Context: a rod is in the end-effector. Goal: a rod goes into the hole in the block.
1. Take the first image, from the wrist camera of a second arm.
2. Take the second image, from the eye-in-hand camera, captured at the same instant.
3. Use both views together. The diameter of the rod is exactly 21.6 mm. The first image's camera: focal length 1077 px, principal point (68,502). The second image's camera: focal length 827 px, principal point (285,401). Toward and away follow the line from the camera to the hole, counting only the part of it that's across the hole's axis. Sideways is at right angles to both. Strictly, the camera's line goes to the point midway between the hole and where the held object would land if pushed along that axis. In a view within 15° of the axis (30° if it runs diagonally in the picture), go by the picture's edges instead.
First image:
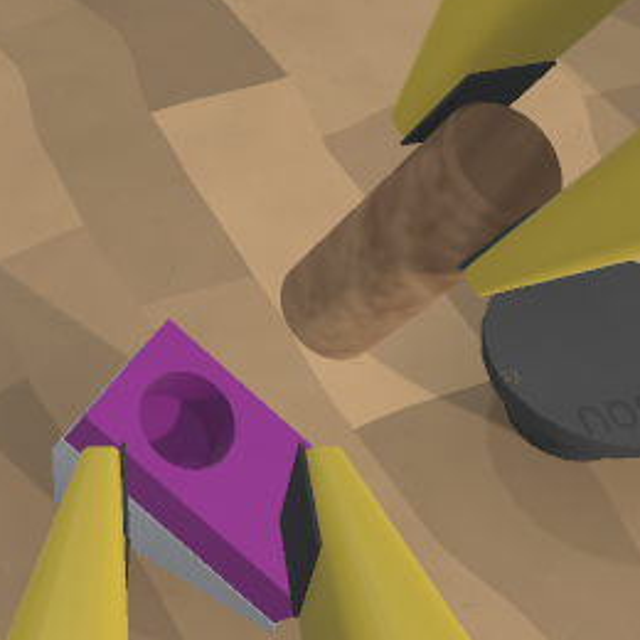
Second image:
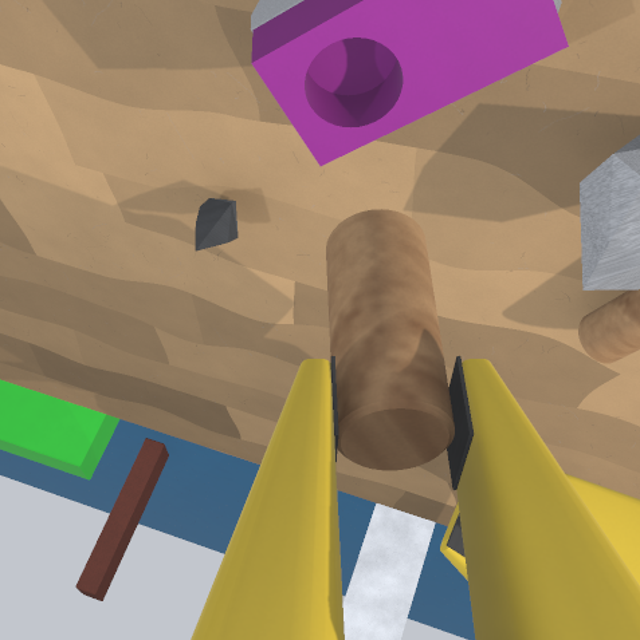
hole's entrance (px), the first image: (188,419)
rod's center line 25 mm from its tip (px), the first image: (403,247)
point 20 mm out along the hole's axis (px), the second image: (357,129)
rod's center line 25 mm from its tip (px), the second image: (383,330)
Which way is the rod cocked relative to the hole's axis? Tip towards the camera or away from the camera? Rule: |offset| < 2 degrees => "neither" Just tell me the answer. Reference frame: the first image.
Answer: neither
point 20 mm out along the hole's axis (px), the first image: (223,389)
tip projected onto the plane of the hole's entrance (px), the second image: (359,82)
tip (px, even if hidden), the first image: (327,311)
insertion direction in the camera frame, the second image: [0.00, -0.79, 0.61]
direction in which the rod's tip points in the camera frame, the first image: [-0.31, 0.28, 0.91]
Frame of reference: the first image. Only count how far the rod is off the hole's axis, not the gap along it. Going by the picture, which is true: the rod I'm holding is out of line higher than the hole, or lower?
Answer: lower
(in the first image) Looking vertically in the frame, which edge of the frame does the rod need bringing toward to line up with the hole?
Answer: The top edge
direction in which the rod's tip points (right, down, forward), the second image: [0.00, -0.79, 0.61]
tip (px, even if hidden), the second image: (375,245)
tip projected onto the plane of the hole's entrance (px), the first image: (192,424)
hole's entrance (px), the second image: (353,84)
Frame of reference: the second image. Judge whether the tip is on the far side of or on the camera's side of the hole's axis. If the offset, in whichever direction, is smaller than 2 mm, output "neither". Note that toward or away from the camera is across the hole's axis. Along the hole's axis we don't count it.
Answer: neither
